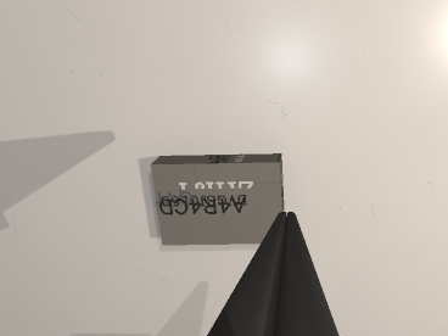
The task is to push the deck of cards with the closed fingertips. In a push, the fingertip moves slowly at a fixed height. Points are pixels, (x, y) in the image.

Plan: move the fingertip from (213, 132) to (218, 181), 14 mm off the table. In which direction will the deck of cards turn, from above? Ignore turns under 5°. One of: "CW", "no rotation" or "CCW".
no rotation
